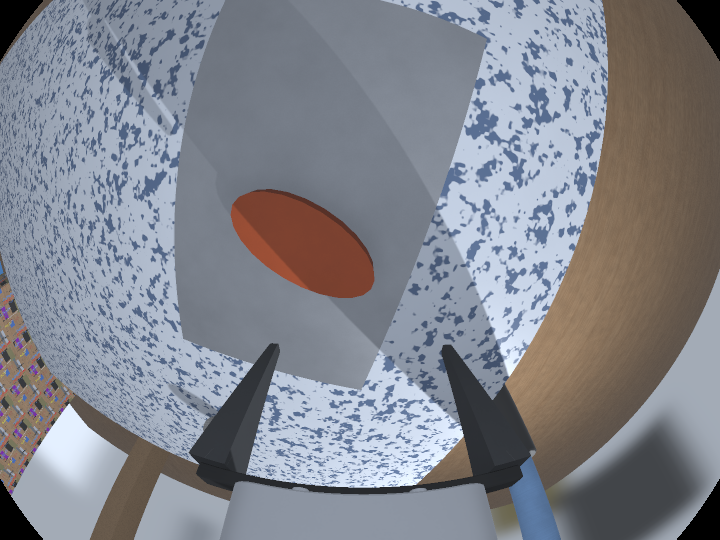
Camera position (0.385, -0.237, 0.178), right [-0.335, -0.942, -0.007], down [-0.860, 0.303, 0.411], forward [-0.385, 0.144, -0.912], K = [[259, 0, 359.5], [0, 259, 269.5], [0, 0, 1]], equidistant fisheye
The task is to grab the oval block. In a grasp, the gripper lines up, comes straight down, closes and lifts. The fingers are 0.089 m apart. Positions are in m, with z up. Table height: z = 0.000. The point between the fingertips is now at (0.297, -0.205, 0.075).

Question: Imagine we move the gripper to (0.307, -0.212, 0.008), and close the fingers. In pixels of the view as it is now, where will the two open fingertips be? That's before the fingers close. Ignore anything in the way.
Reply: (303, 275) and (424, 276)

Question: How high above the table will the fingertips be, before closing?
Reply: 0.008 m

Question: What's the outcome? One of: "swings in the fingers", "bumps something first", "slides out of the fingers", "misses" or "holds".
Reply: bumps something first
